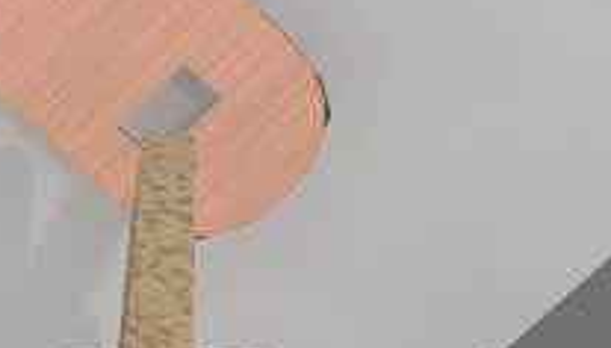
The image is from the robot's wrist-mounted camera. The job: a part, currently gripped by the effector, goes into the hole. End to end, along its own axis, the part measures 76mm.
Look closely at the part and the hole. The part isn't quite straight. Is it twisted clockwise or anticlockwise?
anticlockwise

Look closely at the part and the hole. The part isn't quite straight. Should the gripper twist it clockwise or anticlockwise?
clockwise

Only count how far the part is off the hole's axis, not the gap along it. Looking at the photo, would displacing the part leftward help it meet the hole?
No

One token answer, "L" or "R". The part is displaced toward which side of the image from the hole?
L

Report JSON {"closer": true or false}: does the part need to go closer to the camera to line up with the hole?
{"closer": true}

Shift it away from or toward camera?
Toward
